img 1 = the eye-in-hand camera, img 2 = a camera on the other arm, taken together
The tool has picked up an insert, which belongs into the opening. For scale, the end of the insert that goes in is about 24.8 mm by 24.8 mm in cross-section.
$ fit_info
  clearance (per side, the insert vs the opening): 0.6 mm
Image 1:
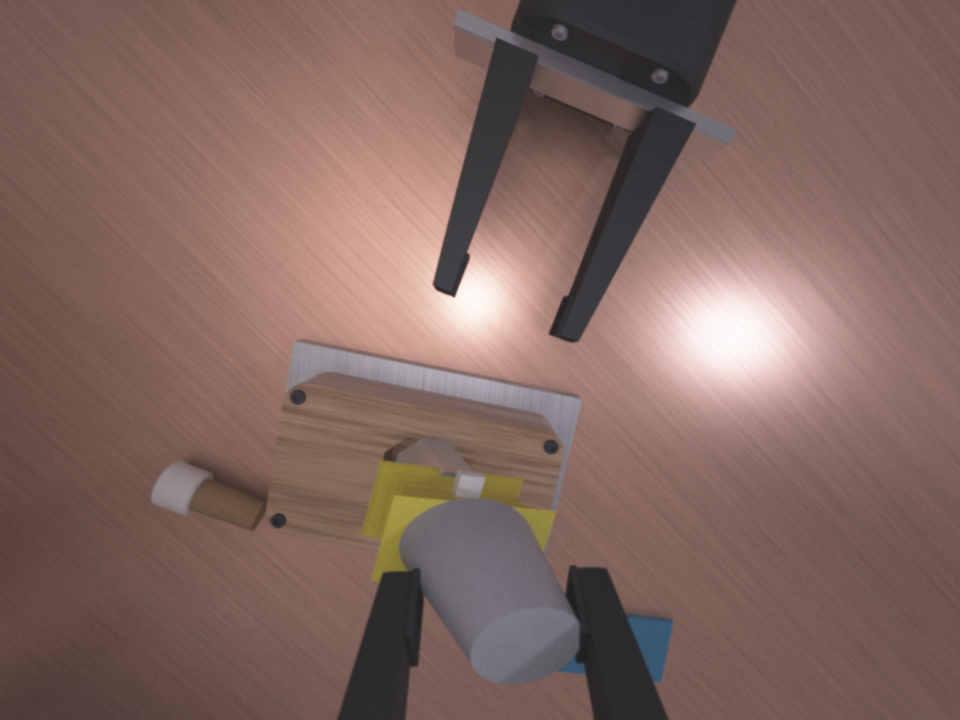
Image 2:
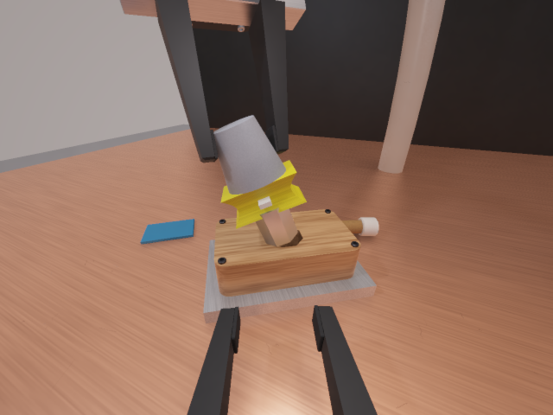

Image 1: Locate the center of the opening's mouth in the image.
(415, 472)
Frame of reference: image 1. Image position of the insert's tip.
(426, 469)
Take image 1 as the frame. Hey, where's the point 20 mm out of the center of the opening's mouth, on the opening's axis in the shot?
(408, 494)
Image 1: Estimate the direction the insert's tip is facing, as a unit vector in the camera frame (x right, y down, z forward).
[-0.35, -0.21, 0.91]
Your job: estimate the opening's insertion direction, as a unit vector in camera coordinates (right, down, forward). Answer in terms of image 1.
[-0.01, -0.13, 0.99]
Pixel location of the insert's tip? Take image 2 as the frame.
(281, 234)
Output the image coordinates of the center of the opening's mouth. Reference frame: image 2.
(285, 236)
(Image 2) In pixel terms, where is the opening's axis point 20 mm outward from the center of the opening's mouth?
(285, 214)
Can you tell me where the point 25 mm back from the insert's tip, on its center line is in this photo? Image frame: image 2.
(269, 208)
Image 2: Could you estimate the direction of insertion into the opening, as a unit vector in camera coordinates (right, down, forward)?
[0.00, 0.87, 0.49]
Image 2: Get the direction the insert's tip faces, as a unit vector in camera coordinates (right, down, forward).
[0.36, 0.79, 0.49]
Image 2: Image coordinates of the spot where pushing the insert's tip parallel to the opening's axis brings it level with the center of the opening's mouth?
(281, 239)
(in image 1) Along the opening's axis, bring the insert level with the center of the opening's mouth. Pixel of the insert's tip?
(427, 465)
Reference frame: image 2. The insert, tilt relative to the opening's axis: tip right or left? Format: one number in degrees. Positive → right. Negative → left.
+20
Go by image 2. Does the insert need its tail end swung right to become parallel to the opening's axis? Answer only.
Yes
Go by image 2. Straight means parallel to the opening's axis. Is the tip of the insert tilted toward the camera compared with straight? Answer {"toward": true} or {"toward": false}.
{"toward": false}
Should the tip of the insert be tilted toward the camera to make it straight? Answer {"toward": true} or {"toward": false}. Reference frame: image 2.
{"toward": true}
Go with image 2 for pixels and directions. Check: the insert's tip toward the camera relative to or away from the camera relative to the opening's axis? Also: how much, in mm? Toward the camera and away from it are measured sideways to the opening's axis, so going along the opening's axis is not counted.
4.3 mm toward
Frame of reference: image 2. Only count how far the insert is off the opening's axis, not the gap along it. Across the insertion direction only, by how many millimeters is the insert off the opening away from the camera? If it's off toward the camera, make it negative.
-4.3 mm
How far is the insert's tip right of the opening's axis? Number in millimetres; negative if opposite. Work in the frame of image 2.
-2.8
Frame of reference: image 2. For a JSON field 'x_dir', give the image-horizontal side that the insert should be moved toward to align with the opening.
right
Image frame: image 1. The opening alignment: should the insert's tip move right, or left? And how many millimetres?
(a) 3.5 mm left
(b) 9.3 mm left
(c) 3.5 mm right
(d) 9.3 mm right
a
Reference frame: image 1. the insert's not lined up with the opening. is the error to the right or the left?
to the right
